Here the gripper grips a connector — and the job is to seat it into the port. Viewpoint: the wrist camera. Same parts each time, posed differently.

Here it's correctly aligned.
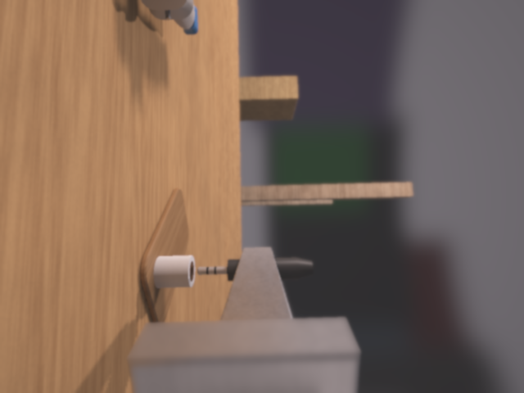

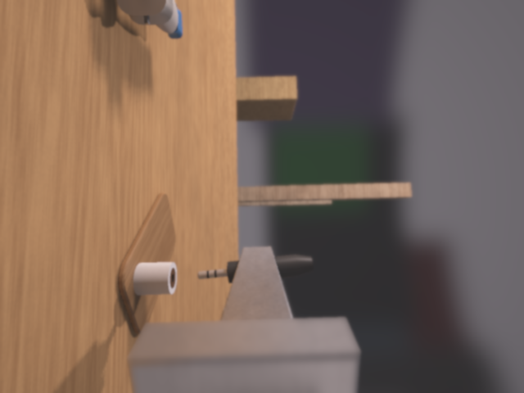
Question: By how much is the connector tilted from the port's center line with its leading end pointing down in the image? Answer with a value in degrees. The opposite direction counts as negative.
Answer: 4
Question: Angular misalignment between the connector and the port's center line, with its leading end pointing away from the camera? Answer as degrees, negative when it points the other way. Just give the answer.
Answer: 2
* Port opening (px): (172, 278)
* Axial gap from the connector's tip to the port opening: 11.2 mm

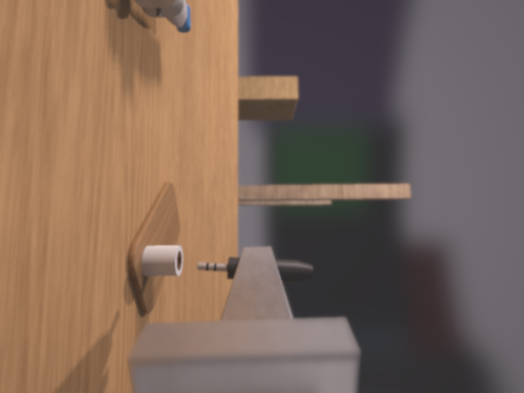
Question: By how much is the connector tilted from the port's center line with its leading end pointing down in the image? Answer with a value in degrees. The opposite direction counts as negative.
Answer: -4
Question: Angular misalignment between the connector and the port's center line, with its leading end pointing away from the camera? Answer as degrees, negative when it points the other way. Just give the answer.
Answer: -1
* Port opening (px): (179, 260)
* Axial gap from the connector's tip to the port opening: 9.6 mm

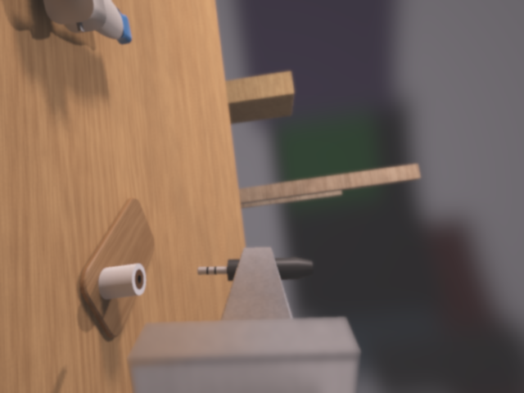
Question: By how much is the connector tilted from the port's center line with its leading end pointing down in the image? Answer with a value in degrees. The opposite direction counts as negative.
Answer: -6
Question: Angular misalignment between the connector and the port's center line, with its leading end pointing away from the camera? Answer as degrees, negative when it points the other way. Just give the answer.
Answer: -3
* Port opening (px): (139, 279)
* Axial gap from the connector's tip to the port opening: 26.8 mm

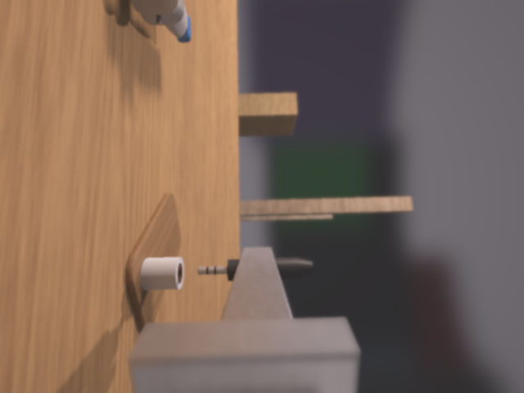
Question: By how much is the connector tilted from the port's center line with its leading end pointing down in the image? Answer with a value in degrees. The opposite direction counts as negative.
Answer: 0
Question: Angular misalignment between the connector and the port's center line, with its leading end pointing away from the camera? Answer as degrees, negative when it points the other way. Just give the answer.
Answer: 0
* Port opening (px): (180, 273)
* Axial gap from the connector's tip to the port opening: 7.6 mm
